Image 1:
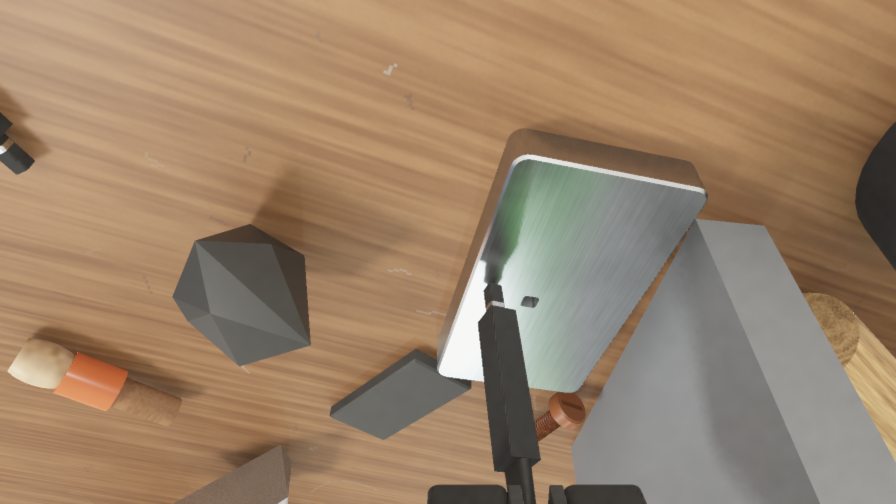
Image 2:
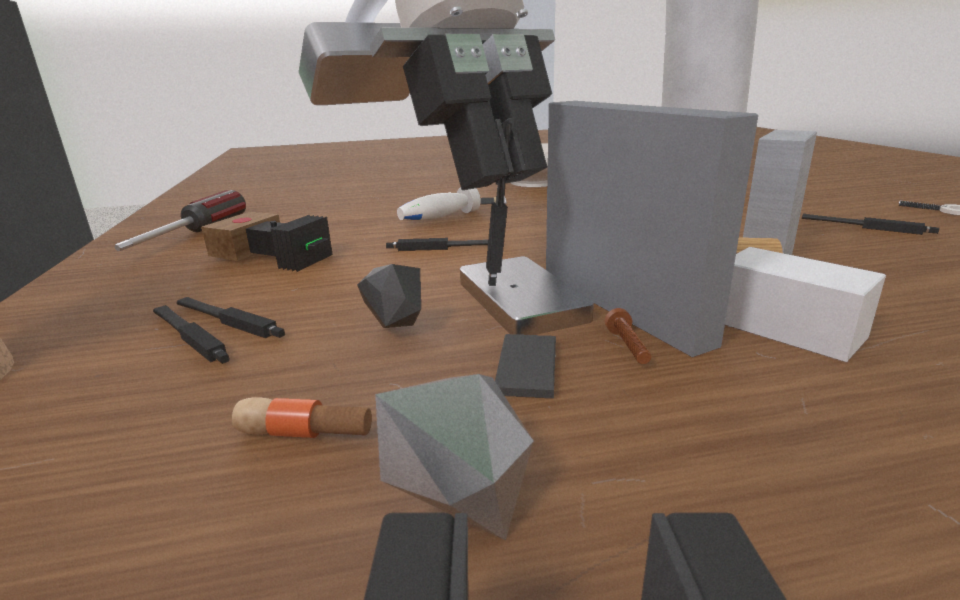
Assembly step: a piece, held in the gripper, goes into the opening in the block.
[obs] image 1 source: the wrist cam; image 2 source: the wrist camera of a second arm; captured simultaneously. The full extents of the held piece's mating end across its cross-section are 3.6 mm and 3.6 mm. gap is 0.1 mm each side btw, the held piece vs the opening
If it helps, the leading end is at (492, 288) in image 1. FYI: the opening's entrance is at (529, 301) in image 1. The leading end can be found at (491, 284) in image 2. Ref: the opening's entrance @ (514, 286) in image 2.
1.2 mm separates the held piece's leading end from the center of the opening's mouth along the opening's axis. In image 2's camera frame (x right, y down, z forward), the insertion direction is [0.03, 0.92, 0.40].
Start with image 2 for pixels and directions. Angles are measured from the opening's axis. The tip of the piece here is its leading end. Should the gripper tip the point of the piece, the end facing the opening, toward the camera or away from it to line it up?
Toward the camera
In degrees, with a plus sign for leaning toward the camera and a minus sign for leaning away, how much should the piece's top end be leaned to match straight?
-2°
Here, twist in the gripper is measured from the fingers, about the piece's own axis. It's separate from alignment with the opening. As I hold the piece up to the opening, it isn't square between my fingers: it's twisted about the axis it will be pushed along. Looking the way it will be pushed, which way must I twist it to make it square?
Counterclockwise
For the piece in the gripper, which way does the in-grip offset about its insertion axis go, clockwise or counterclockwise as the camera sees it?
clockwise
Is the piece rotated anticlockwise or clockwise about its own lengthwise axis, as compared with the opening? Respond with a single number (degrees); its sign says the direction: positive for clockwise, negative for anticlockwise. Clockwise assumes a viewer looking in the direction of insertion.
10
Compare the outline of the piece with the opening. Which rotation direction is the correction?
Counterclockwise
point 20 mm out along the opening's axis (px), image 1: (538, 372)
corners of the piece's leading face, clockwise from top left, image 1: (488, 282), (502, 285), (496, 294), (482, 291)
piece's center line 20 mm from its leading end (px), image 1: (503, 365)
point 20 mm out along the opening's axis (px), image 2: (513, 248)
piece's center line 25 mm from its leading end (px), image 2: (496, 237)
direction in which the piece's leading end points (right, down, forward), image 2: [-0.08, 0.90, 0.43]
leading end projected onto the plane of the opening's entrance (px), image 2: (492, 286)
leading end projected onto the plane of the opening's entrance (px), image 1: (492, 284)
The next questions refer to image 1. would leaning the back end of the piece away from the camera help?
no
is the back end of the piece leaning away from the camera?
yes
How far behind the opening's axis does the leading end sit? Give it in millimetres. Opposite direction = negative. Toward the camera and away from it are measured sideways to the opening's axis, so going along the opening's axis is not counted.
-7.2
